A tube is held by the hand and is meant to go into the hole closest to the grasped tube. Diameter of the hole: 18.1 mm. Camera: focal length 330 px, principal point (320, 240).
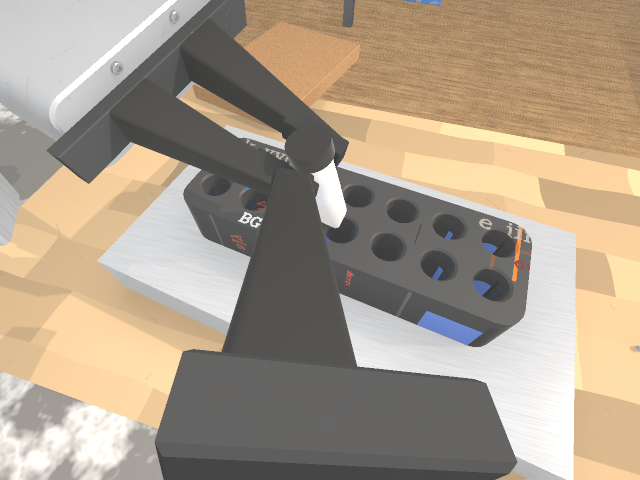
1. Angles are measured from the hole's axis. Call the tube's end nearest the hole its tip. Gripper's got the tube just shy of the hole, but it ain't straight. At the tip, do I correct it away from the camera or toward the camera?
Toward
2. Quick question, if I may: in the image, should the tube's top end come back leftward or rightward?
It should come back 13° rightward.
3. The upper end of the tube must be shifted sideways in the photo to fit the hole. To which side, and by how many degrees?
Right, 13°
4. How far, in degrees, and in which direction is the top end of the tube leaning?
13° to the left
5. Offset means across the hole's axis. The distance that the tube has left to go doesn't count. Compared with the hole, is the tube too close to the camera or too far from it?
Too far
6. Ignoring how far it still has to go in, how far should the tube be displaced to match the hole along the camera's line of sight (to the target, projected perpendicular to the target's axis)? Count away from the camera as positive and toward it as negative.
-1 mm
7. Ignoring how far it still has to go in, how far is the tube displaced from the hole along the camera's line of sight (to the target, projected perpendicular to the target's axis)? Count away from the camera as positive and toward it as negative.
+1 mm
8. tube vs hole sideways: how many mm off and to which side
3 mm, left
